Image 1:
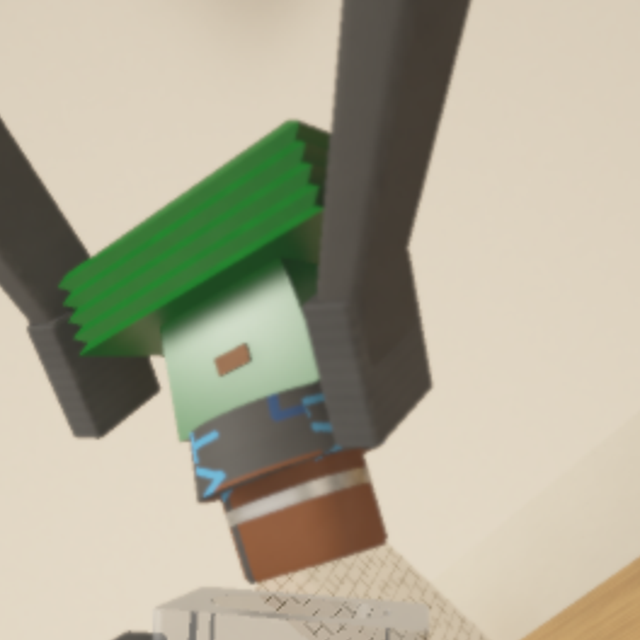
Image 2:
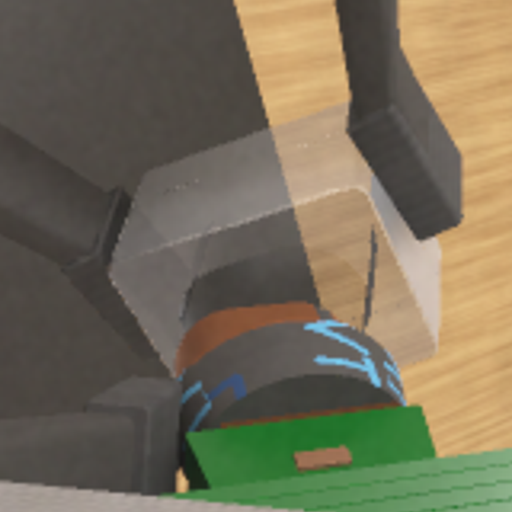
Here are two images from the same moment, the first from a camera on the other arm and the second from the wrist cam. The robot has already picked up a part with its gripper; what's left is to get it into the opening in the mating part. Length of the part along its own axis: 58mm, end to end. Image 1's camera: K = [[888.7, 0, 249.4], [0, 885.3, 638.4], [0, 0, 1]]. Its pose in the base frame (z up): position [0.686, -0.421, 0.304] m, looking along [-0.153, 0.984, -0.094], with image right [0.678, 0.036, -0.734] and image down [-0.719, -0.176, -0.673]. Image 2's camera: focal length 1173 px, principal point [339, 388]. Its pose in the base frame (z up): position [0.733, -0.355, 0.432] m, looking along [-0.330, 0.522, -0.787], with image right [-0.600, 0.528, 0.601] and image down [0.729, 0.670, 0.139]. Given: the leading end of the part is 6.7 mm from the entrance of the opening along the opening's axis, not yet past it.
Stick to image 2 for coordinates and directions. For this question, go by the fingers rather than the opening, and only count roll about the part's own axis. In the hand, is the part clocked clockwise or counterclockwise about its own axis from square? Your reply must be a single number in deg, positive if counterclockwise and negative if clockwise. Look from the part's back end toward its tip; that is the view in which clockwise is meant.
+1
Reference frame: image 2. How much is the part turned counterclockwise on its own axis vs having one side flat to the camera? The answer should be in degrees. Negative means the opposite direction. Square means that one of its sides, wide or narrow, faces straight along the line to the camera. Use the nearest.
-19
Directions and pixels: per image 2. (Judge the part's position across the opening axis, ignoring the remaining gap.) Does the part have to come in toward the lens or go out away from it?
in
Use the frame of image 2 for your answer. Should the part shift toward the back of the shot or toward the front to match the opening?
Toward the front
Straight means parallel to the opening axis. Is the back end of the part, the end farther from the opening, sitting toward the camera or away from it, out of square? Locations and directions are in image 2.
Toward the camera
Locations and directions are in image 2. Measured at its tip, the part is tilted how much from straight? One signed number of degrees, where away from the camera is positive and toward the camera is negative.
+11°
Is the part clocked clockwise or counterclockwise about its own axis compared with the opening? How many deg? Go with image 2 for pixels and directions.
Clockwise, 26°
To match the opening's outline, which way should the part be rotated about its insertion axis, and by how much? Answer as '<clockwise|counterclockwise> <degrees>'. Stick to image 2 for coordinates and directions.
counterclockwise 26
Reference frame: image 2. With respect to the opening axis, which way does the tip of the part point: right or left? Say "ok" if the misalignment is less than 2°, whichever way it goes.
Left
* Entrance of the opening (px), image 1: [300, 605]
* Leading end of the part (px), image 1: [316, 565]
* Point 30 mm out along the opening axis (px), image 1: [312, 419]
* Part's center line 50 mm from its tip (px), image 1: [227, 267]
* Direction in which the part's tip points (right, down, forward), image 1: [0.29, 0.95, 0.07]
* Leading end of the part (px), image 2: [261, 352]
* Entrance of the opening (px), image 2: [274, 312]
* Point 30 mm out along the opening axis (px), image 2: [246, 451]
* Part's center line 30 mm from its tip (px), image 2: [311, 476]
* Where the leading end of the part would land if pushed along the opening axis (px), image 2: [267, 324]
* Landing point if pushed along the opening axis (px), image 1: [314, 605]
